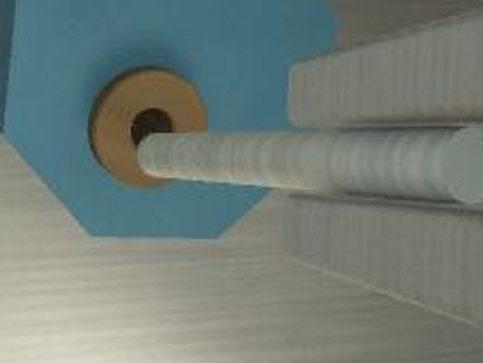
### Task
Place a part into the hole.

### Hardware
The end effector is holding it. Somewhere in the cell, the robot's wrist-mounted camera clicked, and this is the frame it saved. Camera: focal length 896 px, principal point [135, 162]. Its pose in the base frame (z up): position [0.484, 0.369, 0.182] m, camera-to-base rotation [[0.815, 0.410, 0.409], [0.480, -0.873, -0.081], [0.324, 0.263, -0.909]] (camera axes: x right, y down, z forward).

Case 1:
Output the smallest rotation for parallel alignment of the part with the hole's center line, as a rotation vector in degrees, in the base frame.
[14, 2, 0]

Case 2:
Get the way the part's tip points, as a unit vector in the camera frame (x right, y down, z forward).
[-0.40, -0.02, 0.92]

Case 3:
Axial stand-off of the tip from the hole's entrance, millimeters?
17.2 mm

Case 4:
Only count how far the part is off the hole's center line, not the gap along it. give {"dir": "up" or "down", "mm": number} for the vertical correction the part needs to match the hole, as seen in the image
{"dir": "down", "mm": 0.9}

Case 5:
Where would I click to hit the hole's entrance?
[153, 130]

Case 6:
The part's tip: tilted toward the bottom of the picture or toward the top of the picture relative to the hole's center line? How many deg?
13.4° down

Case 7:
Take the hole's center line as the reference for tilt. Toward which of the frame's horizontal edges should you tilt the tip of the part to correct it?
Toward the top edge

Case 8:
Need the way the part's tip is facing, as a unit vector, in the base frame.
[0.04, -0.25, -0.97]

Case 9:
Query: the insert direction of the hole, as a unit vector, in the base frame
[0.00, 0.00, -1.00]

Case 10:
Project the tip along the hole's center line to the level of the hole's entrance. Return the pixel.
[120, 128]

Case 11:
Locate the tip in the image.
[157, 154]

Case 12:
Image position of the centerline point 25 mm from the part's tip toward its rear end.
[244, 157]

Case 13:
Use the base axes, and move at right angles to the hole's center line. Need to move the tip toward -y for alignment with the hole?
no

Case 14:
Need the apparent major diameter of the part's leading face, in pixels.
44

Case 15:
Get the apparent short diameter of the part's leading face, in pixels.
39

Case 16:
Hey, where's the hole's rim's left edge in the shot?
[131, 132]

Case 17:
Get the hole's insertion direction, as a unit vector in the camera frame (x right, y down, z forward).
[-0.32, -0.26, 0.91]

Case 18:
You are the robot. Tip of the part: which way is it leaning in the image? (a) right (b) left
b

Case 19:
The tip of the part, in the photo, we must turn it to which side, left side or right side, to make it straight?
right

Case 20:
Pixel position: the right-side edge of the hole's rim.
[173, 128]
